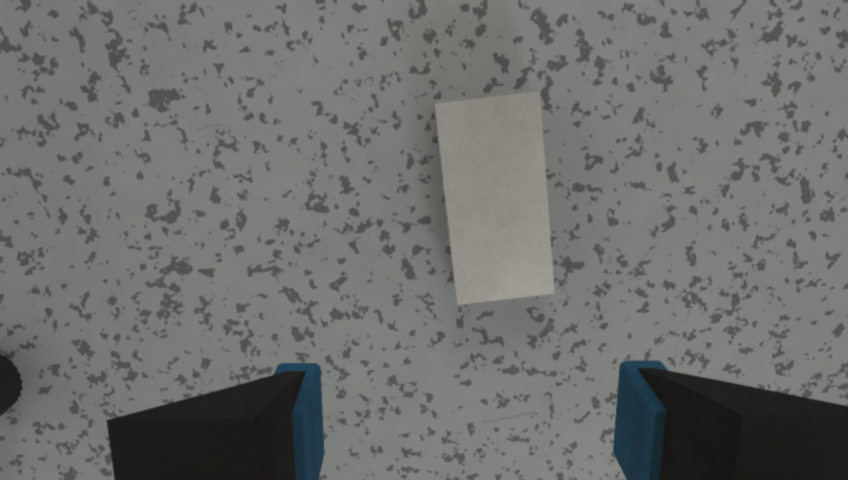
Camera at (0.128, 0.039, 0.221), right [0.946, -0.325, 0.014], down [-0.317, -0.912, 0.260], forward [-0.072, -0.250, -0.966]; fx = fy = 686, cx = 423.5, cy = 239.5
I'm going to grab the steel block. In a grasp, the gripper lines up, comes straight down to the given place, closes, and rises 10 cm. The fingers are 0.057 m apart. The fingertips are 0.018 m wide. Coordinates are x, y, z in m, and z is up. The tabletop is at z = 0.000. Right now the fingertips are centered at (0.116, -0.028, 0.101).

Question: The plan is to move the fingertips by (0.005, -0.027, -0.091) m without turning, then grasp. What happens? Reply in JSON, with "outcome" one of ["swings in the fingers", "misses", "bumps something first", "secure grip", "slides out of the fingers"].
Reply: {"outcome": "misses"}

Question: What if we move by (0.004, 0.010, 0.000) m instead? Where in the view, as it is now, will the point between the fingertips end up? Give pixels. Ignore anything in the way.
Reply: (476, 360)
